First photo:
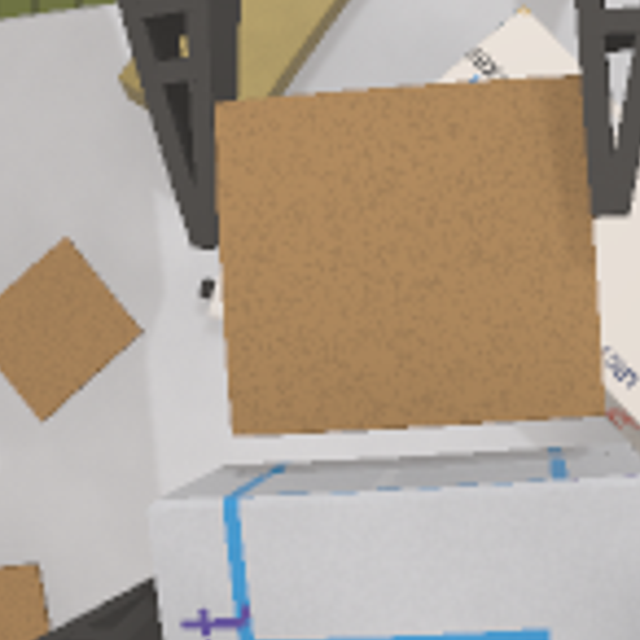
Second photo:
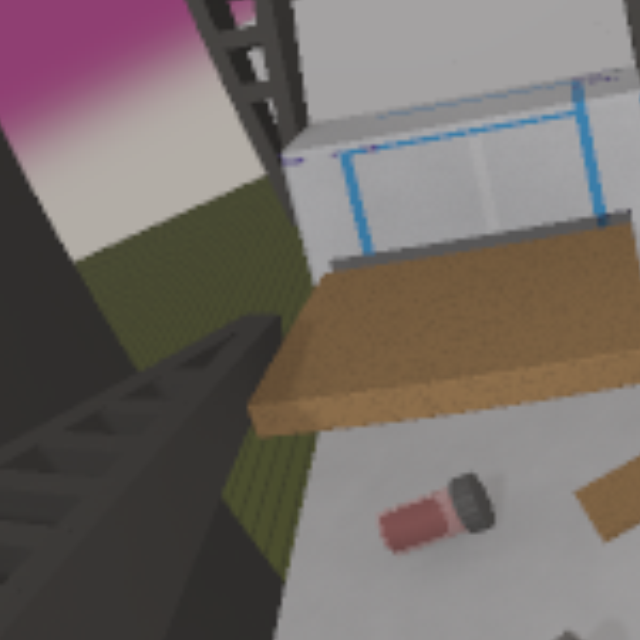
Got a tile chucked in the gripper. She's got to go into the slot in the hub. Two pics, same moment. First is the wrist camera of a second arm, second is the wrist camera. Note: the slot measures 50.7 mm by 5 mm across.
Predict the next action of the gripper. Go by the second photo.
It's lined up and straight, so guide it straight in.
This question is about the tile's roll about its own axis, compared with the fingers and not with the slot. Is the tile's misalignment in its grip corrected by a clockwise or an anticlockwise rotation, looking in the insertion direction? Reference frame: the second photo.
Clockwise
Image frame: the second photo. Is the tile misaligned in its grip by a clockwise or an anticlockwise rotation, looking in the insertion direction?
Anticlockwise
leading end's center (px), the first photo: x=417, y=426
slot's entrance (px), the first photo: x=419, y=464
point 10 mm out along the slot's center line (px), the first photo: x=414, y=390
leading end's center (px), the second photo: x=477, y=262
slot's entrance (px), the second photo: x=479, y=250
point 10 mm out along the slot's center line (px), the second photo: x=475, y=272
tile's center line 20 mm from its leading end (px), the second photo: x=466, y=313
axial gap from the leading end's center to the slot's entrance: 0.0051 m
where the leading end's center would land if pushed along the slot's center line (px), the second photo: x=479, y=251
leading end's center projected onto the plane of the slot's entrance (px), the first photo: x=420, y=464
